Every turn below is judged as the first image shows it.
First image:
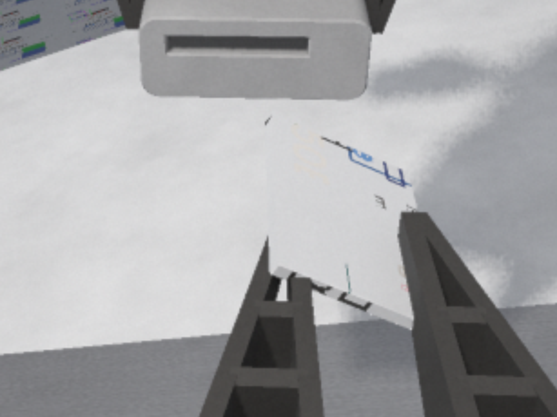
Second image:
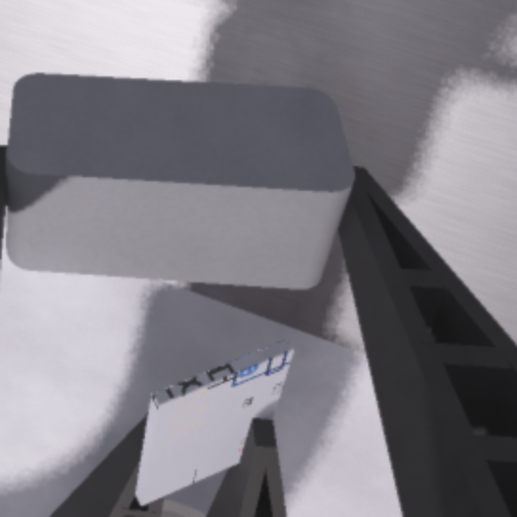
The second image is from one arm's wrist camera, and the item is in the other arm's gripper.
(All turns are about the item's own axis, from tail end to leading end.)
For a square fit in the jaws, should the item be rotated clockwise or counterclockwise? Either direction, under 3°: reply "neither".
counterclockwise
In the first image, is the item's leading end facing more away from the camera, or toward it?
away
